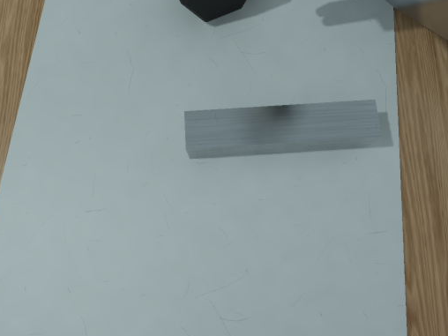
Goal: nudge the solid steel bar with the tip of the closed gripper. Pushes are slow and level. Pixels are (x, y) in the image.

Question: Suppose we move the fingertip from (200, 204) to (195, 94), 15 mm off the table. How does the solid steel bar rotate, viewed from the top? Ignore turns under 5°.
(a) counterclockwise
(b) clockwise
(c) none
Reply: b
